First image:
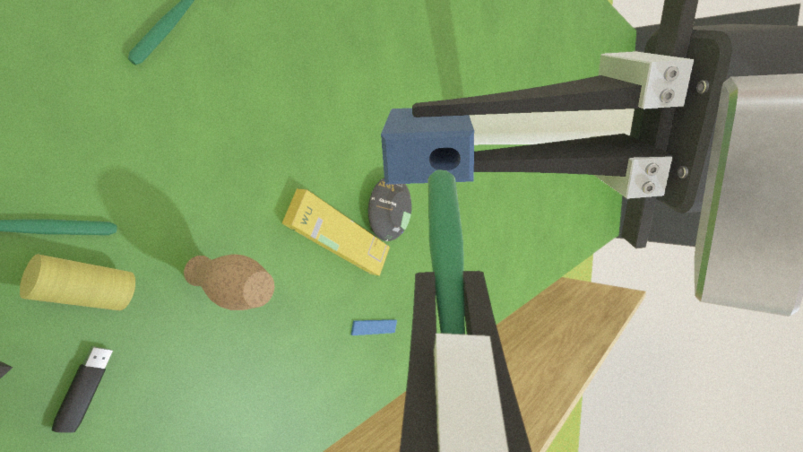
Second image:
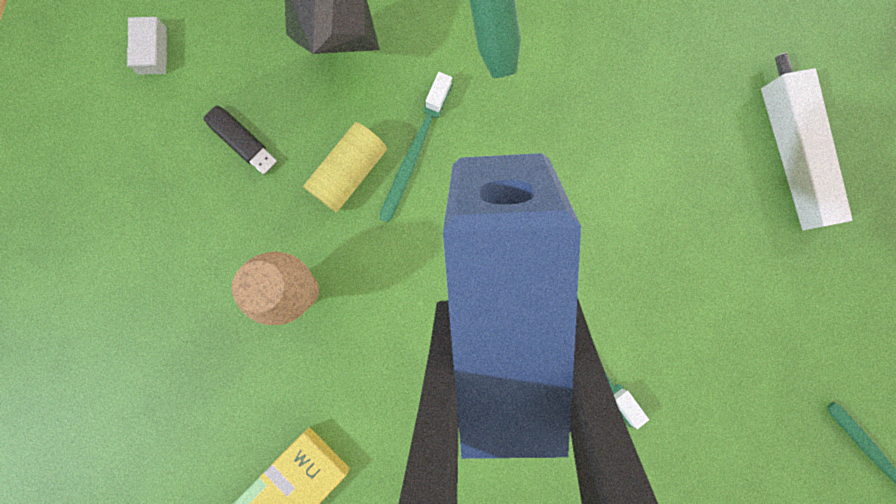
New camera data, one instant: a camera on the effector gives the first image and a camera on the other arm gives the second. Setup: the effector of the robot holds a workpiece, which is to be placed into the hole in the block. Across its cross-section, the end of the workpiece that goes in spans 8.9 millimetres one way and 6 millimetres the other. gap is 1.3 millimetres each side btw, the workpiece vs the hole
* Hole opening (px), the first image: (444, 159)
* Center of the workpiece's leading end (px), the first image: (441, 175)
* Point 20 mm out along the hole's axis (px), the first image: (446, 177)
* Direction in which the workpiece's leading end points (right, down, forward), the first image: [0.03, -0.57, 0.82]
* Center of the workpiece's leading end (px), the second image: (504, 73)
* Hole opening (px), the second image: (506, 191)
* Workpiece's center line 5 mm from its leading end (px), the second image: (498, 37)
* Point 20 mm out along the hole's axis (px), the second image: (504, 55)
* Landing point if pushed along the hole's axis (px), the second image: (506, 188)
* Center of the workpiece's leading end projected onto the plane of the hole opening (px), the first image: (440, 159)
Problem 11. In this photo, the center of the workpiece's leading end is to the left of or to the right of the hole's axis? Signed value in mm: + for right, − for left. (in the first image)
-1.6
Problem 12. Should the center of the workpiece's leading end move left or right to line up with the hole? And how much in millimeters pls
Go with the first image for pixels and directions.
1.6 mm right
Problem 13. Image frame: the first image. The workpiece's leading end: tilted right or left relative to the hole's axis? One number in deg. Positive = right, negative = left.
0
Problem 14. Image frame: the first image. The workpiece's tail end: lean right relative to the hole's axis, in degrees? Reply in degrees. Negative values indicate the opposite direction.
0
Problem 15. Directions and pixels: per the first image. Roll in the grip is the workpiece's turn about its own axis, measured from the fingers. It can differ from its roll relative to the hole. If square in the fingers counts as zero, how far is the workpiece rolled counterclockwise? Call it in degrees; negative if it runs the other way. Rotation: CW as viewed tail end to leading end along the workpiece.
-6
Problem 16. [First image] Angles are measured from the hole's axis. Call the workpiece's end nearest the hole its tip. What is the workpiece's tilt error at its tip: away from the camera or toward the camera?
The tip is off by 8° toward the camera.
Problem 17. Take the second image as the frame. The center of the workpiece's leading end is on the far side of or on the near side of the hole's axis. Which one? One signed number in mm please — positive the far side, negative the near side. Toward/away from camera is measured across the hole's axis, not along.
1.6
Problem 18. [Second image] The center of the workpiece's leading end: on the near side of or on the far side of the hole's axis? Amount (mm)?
1.6 mm to the far side
